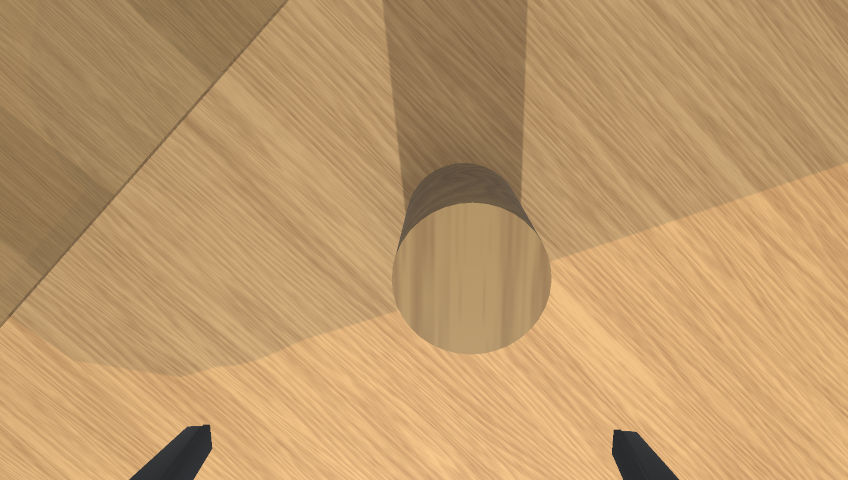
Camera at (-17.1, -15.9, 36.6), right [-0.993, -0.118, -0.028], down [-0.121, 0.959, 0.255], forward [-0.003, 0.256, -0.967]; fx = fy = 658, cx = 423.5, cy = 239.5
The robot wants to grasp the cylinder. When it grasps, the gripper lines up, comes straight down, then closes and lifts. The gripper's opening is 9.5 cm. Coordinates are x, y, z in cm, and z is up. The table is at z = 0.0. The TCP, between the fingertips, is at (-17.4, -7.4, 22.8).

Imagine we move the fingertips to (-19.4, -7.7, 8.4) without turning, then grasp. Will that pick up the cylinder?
Yes

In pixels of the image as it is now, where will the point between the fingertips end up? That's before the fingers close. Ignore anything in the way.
(472, 262)
